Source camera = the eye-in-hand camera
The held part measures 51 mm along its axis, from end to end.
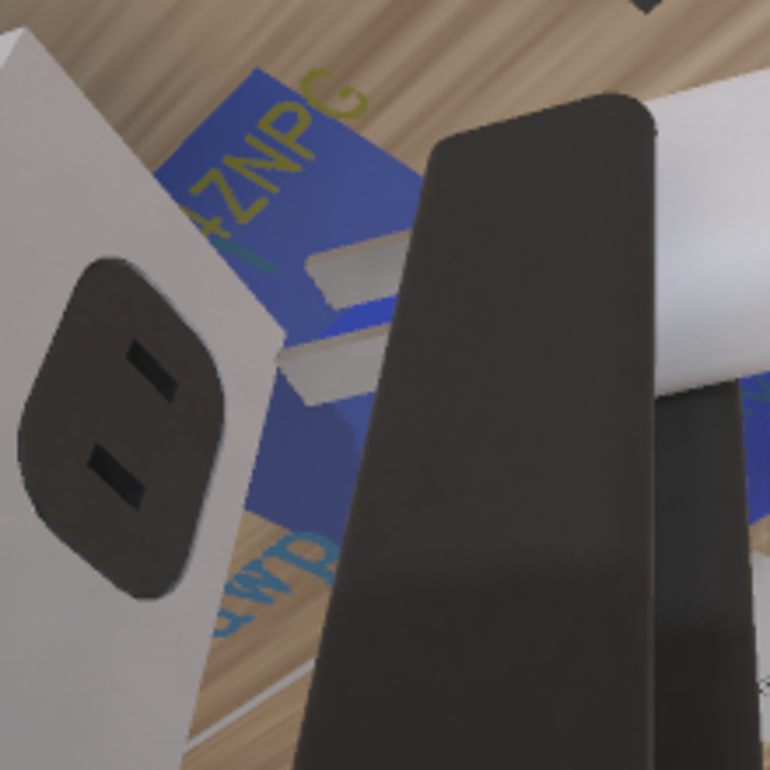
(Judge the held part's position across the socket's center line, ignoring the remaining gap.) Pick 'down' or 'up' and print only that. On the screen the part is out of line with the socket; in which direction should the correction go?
down

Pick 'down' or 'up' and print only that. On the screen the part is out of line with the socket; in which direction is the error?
up

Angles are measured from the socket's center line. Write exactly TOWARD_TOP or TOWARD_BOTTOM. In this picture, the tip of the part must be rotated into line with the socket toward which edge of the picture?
TOWARD_BOTTOM

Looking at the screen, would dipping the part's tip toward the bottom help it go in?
Yes

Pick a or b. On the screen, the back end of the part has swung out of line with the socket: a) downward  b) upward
a

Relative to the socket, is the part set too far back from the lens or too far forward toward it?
Too far back from the lens, 4.4 mm.

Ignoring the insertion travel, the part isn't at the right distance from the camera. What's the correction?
Bring it closer to the camera.
